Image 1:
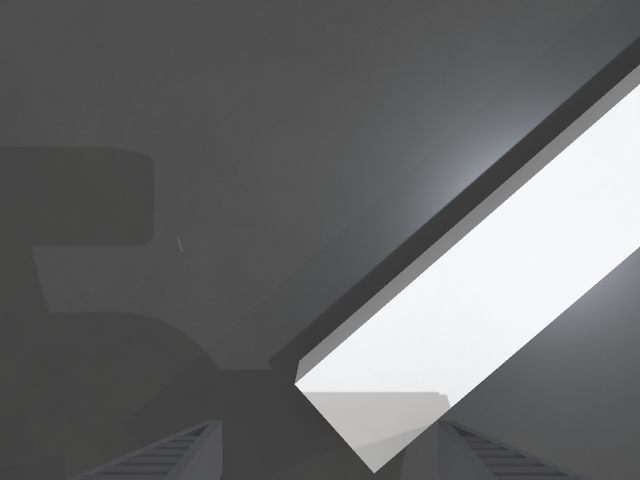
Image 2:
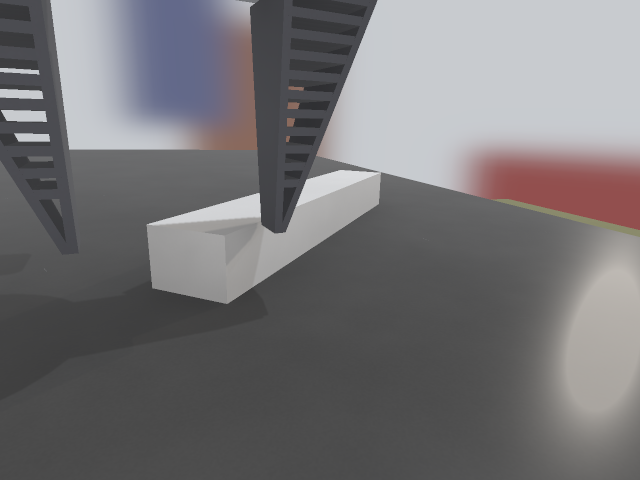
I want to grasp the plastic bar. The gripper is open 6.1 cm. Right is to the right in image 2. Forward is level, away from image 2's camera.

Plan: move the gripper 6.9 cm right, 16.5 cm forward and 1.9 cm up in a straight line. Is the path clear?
Yes.
